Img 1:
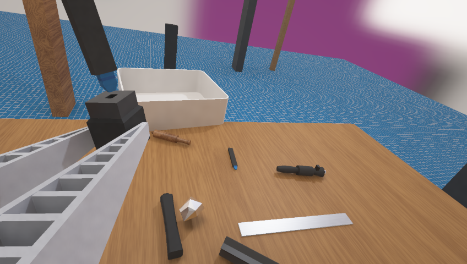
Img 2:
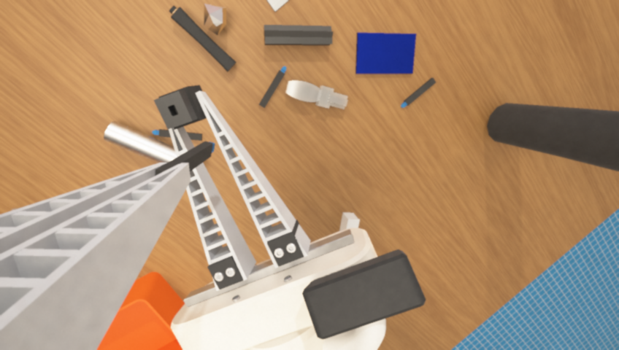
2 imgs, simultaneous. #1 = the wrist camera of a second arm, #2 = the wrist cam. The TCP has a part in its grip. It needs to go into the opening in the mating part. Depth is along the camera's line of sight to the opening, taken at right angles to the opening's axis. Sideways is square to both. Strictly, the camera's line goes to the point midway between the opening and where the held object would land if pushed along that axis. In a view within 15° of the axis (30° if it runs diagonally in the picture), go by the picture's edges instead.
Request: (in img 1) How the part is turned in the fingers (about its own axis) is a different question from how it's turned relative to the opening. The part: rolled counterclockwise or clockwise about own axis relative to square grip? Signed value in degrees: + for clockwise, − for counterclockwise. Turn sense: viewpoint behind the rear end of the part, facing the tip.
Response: 14
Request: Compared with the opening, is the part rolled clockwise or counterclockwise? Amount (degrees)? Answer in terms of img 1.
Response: 33 degrees clockwise
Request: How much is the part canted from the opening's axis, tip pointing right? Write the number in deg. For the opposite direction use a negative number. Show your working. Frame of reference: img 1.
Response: Tip at (111, 91)
20 mm back along its center line: (88, 29)
If it were straight, that would be at (93, 29)
The difference has a component of 4.7 px left
At about 3.66 px/mm, that's 4.7 / 3.66 = 1.3 mm
Its rear end leans asin(1.3 / 20) = 4° that way, so its tip points right
Answer: 4
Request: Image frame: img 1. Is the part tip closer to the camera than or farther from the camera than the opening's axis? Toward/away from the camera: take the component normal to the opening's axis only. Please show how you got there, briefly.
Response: Img 1: tip at (111, 91), opening at (111, 96)
Img 2: tip at (213, 145), opening at (173, 110)
Let g be the gap along the axis, d the offset away from img 1's camera, and s the offset to the right in img 1
s ≈ 0.6 mm
In img 1 it looks 1.6 mm out along the axis: 0.96 g + 0.29 d = 1.6
In img 2 it looks 21.9 mm across the axis (down is positive): -0.77 d - 0.63 s = 21.9
Solving: g = 10.4 mm, d = -28.9 mm
Answer: Closer
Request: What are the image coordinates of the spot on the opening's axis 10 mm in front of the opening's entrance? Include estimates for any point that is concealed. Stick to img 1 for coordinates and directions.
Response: (104, 75)
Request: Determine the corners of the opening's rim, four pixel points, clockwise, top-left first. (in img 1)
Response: (104, 98), (110, 94), (118, 94), (111, 98)
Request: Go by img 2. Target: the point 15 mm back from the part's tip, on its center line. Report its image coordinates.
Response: (200, 153)
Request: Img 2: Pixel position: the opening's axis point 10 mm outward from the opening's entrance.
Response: (164, 112)
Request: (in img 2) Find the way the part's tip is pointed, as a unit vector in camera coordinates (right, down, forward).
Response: [0.10, -0.35, 0.93]
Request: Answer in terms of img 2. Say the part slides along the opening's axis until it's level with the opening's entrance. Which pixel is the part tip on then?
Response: (219, 141)
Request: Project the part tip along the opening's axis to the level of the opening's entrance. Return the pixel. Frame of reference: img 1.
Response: (119, 118)
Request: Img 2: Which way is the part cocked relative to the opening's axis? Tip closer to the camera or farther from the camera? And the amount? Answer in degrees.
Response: 4 degrees closer
